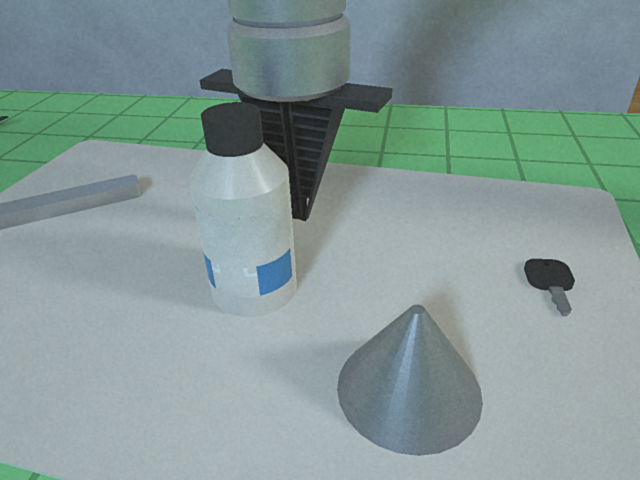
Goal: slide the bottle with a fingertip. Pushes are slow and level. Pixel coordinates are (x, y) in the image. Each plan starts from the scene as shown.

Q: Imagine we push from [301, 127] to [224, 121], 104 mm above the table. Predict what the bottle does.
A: It starts to tip over.

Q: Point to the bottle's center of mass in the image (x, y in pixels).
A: [245, 223]

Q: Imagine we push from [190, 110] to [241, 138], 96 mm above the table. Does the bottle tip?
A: Yes
